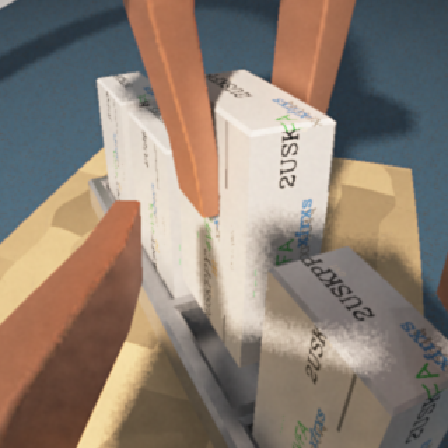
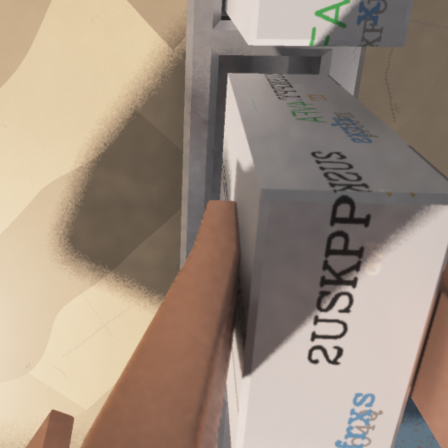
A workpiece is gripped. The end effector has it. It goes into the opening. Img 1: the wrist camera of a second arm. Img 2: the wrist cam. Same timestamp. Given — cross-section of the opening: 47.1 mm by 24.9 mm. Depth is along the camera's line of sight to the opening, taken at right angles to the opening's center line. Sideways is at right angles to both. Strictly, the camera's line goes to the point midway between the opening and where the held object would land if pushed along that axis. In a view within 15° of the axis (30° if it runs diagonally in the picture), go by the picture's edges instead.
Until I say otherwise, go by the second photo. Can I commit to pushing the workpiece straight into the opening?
Yes. It's lined up and straight, so push it straight in.
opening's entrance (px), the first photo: [238, 340]
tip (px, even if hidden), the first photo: [240, 312]
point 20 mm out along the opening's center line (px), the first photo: [240, 295]
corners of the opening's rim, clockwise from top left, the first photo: [179, 308], [241, 290], [305, 376], [235, 402]
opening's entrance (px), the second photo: [262, 151]
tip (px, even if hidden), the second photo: [267, 168]
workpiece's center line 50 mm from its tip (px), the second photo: [303, 271]
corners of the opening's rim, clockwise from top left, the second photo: [219, 56], [323, 57], [298, 234], [209, 231]
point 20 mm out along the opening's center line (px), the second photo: [271, 177]
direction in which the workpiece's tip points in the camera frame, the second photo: [0.06, -0.47, 0.88]
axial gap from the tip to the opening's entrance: 12.9 mm
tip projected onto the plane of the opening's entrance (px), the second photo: [261, 152]
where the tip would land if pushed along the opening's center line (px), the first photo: [238, 340]
